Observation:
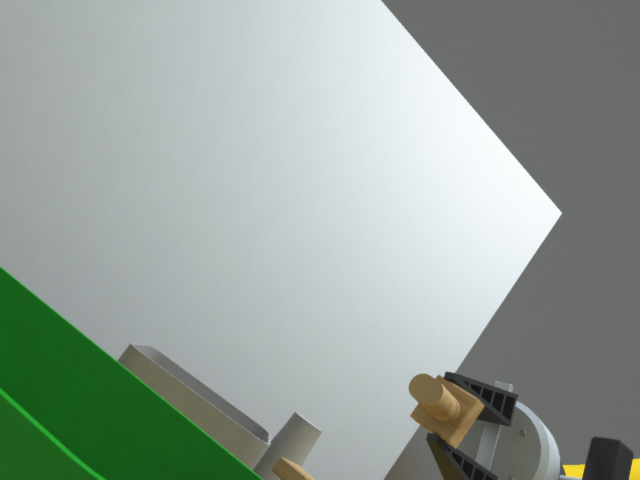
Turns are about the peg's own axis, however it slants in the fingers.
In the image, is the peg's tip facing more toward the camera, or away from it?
toward
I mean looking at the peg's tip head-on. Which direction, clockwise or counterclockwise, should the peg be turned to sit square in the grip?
counterclockwise
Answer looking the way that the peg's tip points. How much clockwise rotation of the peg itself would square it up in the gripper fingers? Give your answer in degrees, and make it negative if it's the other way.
19
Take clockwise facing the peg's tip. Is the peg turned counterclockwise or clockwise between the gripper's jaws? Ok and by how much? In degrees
clockwise, 19°
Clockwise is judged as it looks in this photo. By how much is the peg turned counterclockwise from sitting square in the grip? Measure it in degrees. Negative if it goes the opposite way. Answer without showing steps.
-19
